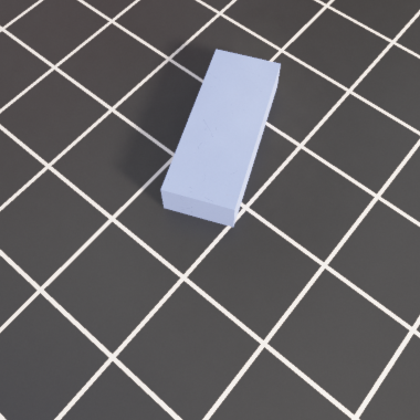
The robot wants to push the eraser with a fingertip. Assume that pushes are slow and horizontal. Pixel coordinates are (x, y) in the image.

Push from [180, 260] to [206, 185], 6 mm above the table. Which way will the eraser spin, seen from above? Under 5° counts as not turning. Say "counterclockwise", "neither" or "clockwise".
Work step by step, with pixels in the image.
In the image, it goes mostly up.
The center of mass is at [224, 133].
The push's line passes through the center of mass.
Pushing up, through the center of mass, slides it with almost no turn.
Answer: neither
